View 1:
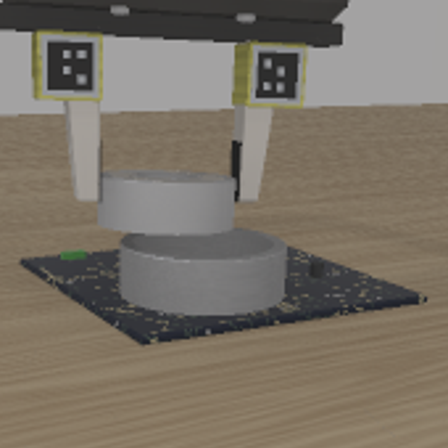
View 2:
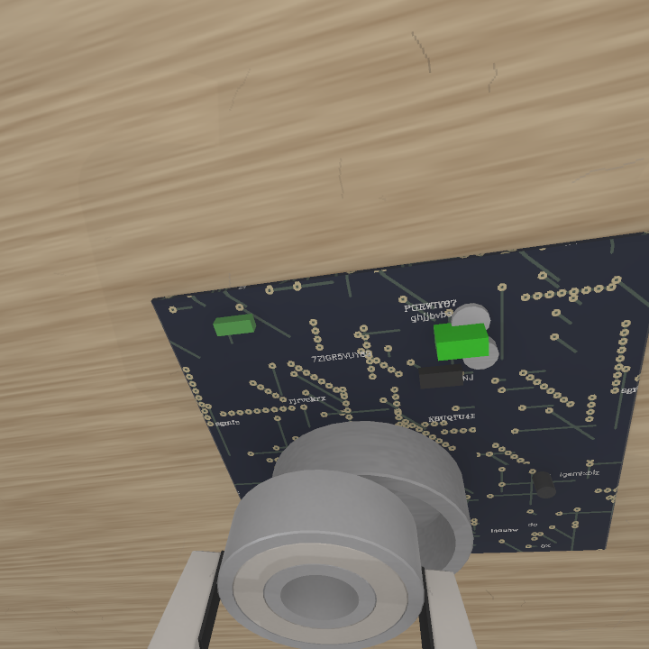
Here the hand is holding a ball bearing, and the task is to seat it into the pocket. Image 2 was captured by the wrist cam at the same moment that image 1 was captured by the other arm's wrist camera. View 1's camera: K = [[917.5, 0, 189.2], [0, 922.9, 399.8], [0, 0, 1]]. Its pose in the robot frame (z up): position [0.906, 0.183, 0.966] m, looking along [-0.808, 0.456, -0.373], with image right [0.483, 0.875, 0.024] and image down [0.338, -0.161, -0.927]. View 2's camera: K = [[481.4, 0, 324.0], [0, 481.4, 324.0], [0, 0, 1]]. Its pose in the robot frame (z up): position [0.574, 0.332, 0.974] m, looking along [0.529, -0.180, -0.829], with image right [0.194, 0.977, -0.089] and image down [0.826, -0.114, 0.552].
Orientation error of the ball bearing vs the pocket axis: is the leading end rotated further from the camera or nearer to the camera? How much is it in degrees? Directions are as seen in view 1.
Nearer, 3.4°

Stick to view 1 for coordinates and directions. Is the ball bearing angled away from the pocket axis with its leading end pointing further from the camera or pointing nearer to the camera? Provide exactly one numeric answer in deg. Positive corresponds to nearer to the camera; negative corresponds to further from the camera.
3.4

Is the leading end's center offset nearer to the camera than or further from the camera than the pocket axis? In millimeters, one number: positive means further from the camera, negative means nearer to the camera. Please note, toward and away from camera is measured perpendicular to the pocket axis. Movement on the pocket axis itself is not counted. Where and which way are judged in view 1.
5

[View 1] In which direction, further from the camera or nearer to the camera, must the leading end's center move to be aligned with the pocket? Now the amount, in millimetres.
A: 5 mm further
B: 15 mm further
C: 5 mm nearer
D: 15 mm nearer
C

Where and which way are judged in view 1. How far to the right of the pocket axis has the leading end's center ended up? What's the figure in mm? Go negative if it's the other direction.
-11

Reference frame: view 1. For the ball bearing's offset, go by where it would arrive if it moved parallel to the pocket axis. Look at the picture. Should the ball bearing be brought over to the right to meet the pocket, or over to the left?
right

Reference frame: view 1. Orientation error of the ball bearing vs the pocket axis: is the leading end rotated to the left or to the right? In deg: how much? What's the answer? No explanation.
Left, 0.7°
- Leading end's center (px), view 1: (165, 224)
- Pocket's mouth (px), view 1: (203, 241)
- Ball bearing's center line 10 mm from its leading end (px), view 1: (166, 189)
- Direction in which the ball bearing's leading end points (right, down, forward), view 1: [-0.04, 0.95, 0.32]
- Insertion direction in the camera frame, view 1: [-0.02, 0.93, 0.37]
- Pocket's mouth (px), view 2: (365, 543)
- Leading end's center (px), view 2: (323, 534)
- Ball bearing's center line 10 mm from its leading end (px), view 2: (320, 578)
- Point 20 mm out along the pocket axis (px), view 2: (363, 637)
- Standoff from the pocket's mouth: 4 mm
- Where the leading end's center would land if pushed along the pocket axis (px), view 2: (325, 519)
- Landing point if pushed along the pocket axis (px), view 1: (165, 237)
